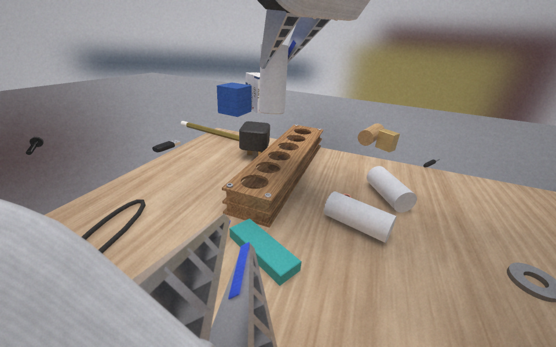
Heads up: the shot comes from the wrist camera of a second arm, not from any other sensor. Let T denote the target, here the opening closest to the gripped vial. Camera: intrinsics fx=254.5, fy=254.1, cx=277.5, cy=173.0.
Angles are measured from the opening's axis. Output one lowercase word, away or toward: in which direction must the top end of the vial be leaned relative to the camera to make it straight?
toward
